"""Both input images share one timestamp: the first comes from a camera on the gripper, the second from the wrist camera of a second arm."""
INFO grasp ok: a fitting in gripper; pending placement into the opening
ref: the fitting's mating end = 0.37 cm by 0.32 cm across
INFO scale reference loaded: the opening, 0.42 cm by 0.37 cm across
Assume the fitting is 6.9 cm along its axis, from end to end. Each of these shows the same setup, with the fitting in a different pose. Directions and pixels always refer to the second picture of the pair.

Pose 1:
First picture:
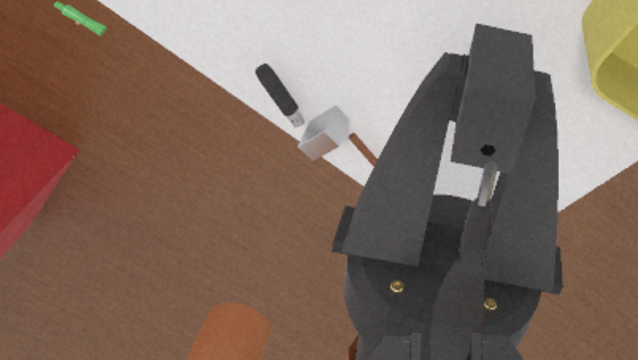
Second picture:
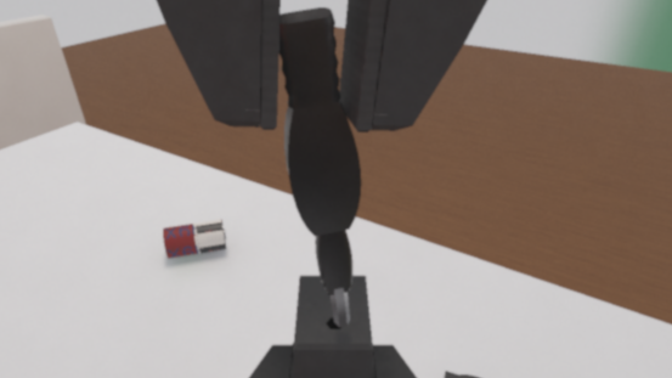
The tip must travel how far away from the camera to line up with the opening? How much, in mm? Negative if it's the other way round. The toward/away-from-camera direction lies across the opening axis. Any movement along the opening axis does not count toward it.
2.2
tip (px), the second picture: [342, 320]
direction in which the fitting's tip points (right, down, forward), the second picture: [0.08, 0.67, 0.73]
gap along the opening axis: 3.1 mm

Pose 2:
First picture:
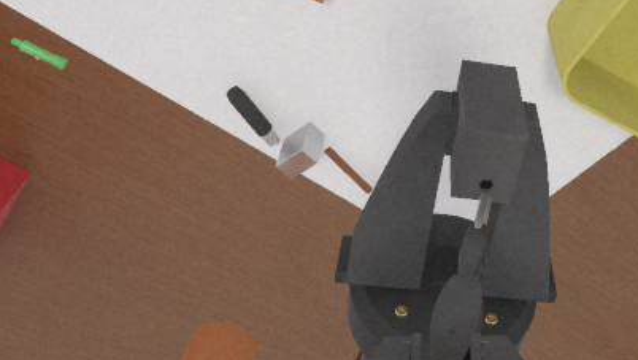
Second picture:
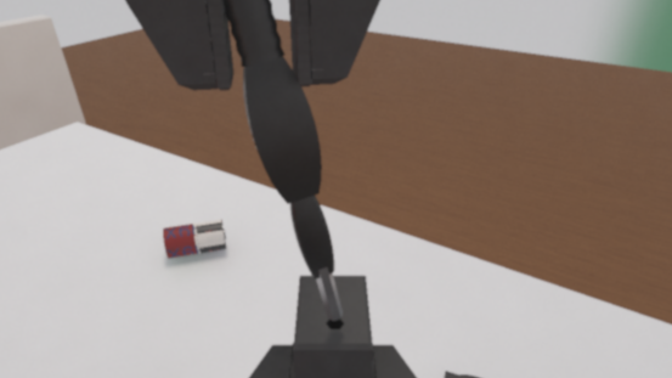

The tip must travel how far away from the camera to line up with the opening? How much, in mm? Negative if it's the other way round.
1.4
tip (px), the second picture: [335, 315]
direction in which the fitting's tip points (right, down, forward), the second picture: [0.21, 0.82, 0.53]
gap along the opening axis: 3.9 mm

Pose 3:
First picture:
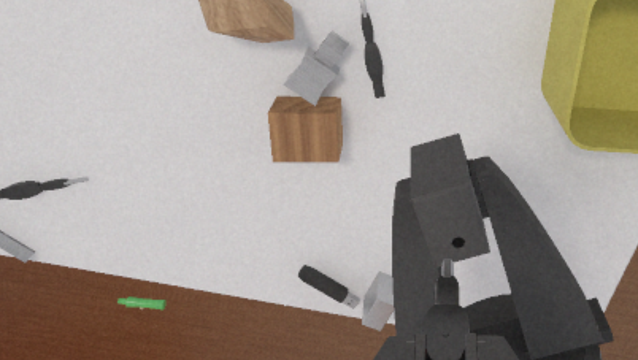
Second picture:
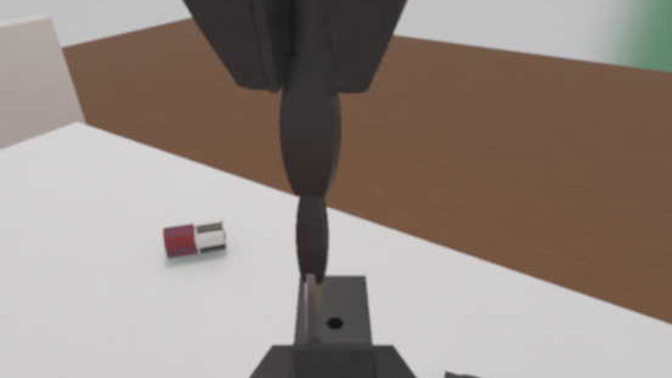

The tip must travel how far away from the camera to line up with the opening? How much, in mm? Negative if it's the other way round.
4.6
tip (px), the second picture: [313, 332]
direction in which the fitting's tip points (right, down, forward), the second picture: [0.00, 0.94, 0.34]
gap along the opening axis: 2.0 mm
